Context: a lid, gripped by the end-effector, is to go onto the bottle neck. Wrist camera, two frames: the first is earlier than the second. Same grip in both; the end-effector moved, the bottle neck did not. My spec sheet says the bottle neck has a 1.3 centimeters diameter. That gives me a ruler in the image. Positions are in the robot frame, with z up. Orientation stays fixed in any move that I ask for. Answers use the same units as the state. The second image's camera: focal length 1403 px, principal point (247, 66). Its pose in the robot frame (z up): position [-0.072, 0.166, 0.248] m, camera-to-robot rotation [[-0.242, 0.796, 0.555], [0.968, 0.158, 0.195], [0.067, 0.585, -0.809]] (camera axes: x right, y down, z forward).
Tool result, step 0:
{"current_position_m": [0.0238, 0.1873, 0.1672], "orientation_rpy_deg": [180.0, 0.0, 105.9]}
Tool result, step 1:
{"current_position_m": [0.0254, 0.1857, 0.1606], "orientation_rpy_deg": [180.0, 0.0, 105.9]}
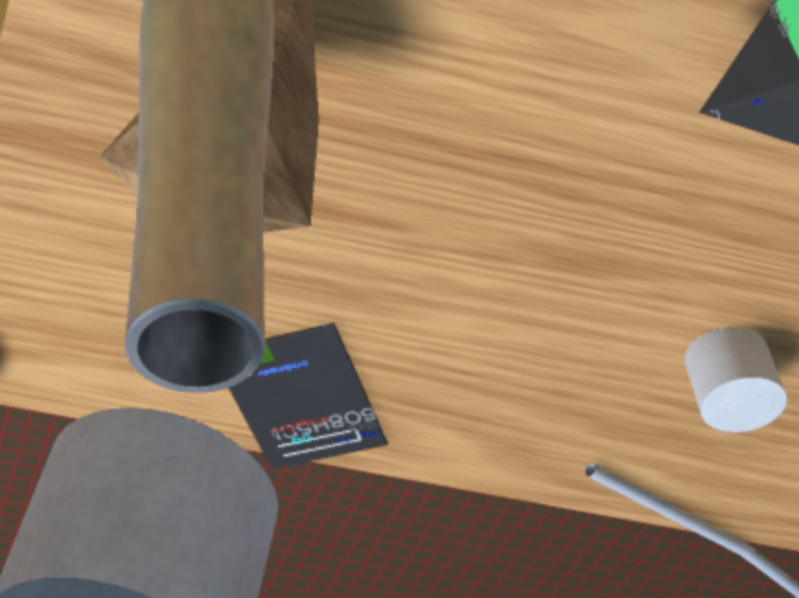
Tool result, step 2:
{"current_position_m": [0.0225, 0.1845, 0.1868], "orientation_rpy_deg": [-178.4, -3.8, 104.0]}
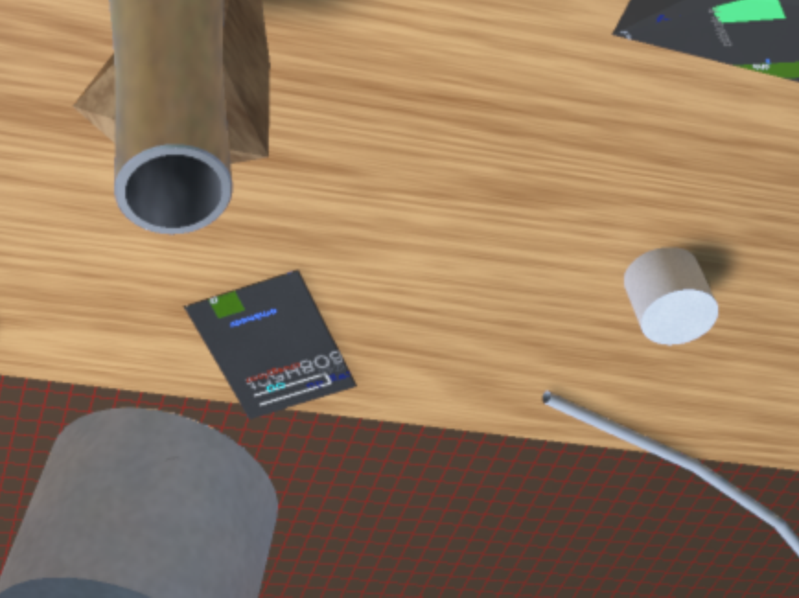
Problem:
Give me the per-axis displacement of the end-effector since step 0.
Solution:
[-0.0013, -0.0028, 0.0196]

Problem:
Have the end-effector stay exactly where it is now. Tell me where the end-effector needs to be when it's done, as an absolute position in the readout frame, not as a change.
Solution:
[0.0225, 0.1845, 0.1868]
